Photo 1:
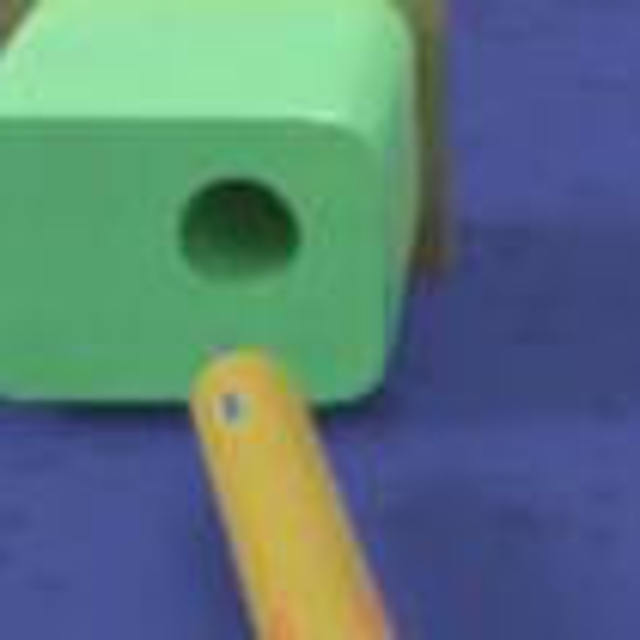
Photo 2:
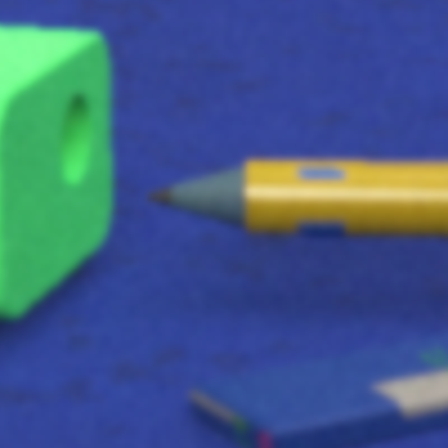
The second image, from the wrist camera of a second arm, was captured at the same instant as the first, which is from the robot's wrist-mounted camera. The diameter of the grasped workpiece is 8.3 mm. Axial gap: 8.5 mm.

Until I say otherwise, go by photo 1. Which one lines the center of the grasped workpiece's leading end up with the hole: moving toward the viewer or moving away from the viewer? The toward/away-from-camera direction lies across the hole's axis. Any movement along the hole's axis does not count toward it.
toward

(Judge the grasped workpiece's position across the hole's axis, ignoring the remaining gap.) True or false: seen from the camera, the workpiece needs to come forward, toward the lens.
True

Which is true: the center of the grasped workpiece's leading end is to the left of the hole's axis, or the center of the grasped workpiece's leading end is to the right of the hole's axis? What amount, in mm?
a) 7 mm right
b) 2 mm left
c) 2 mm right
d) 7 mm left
c

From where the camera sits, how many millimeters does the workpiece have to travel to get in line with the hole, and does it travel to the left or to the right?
2 mm, to the left

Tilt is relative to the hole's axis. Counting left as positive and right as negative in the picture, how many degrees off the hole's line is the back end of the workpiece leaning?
-14°

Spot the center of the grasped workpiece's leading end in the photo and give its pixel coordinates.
[227, 346]

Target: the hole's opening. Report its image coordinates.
[239, 235]

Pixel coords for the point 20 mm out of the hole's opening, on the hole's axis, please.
[205, 330]

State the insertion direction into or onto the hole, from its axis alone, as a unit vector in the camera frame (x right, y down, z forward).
[0.05, -0.43, 0.90]

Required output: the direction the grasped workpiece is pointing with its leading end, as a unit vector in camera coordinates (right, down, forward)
[-0.22, -0.42, 0.88]

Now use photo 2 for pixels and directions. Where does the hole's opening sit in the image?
[76, 138]

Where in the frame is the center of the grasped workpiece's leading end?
[148, 196]

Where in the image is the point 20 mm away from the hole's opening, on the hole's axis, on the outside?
[248, 150]

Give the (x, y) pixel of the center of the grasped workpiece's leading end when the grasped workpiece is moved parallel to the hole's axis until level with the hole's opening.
[77, 190]

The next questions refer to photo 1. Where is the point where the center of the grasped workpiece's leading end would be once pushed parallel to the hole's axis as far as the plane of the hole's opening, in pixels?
[241, 305]

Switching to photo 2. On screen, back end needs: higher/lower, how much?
Lower, 4°

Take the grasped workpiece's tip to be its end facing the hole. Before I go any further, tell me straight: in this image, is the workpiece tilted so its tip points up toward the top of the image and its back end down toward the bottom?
No
